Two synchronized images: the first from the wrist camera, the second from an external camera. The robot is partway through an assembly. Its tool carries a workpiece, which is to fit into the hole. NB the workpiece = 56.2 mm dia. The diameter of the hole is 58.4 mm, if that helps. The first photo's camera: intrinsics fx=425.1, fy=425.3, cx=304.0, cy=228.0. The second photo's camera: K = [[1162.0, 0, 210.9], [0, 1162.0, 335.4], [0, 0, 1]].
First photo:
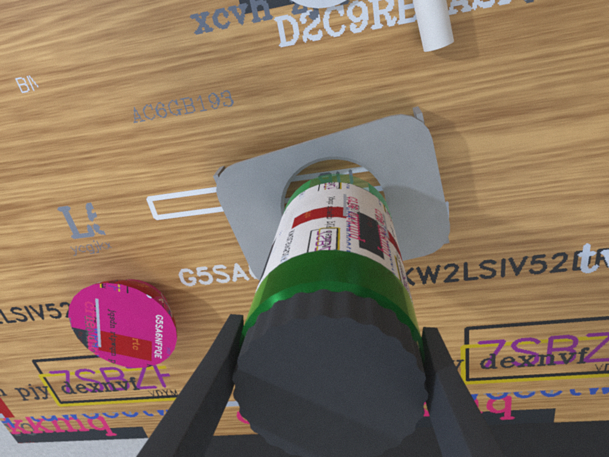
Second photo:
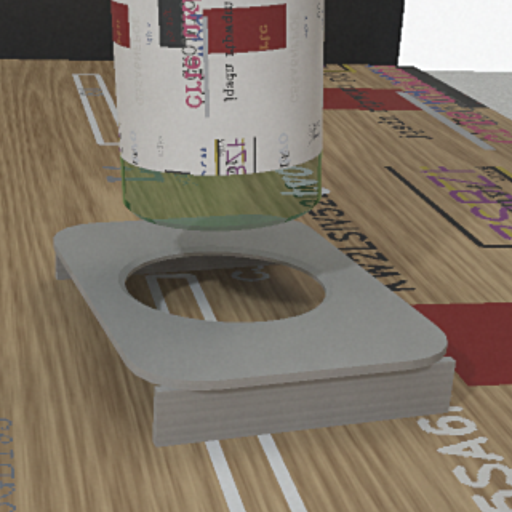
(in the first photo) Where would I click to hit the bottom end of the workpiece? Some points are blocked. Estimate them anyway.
(336, 224)

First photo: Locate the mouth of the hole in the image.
(334, 208)

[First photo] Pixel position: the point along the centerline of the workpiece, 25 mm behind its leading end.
(335, 245)

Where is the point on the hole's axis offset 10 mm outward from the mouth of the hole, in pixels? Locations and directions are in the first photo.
(334, 216)

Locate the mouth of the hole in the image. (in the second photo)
(225, 280)

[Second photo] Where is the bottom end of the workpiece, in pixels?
(222, 202)

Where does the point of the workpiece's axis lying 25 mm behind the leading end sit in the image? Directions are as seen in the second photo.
(220, 114)

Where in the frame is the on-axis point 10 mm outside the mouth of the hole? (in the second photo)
(227, 248)

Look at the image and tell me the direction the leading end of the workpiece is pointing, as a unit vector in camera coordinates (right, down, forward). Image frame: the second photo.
[0.03, 0.92, 0.39]

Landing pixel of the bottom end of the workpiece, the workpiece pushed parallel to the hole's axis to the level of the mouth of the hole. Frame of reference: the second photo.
(218, 278)

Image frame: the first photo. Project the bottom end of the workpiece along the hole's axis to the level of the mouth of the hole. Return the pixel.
(337, 205)

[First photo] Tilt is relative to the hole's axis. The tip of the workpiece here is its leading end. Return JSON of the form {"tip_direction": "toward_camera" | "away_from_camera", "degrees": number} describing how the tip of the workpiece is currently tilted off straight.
{"tip_direction": "away_from_camera", "degrees": 4.2}

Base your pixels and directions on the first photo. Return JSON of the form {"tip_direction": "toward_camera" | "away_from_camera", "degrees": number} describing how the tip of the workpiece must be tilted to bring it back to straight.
{"tip_direction": "toward_camera", "degrees": 4.2}

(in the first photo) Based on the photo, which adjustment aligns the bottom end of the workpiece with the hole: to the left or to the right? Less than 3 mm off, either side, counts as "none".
none

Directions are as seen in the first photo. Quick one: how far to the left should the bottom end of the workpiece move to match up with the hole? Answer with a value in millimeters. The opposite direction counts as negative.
2

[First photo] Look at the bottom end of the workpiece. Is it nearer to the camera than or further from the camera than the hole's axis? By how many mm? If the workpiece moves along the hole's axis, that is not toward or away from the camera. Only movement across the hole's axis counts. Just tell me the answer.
2 mm nearer
